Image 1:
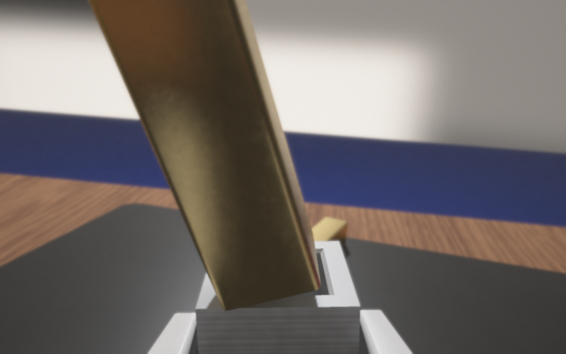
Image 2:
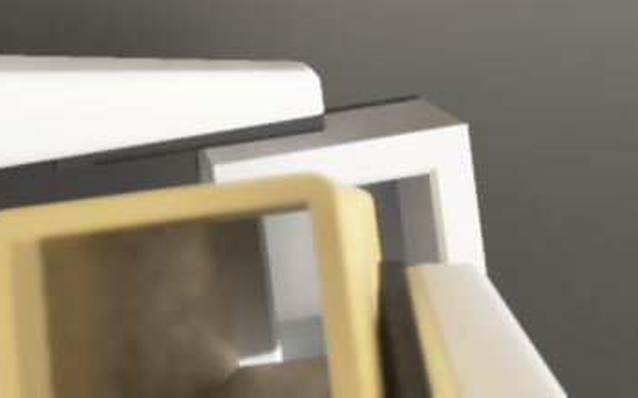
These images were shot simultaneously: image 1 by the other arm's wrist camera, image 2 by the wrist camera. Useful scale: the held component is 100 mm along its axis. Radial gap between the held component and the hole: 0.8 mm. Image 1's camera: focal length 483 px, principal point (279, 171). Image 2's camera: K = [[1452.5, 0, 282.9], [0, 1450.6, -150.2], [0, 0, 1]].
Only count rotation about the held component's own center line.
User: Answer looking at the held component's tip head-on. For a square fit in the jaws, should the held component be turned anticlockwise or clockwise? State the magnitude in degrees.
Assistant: anticlockwise, 5 deg
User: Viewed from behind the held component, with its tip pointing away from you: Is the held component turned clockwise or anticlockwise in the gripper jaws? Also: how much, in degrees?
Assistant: anticlockwise, 5 deg
